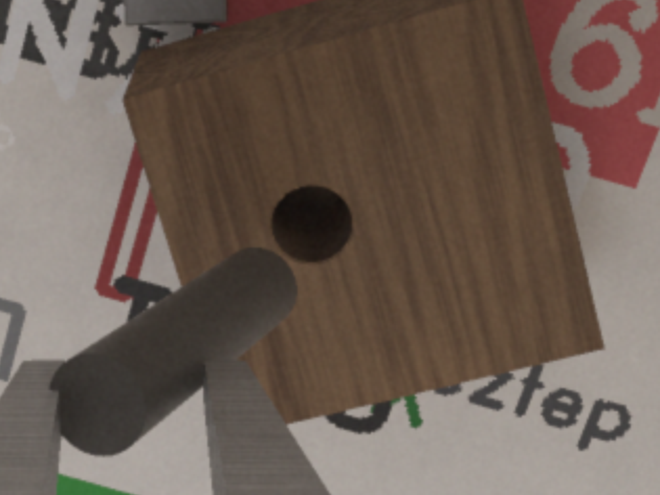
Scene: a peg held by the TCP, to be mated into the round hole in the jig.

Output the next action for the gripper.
Swing the peg's back end 17.6 degrees right and 6.9 degrees away from the camera, pivoting on its leading end. Shift the peg 8.8 mm right and 0.7 mm toward the camera. Then push it straight in.
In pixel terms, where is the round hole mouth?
(311,224)
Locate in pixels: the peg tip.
(257,287)
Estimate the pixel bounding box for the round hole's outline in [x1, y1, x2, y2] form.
[271, 186, 352, 262]
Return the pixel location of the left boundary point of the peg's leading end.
(218,285)
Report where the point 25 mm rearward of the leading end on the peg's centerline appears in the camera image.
(199,329)
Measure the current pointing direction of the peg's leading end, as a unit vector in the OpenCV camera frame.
[0.40, -0.20, 0.90]
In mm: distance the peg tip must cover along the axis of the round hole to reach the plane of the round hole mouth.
27.8 mm
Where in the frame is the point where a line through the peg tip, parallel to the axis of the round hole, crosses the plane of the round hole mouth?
(259,229)
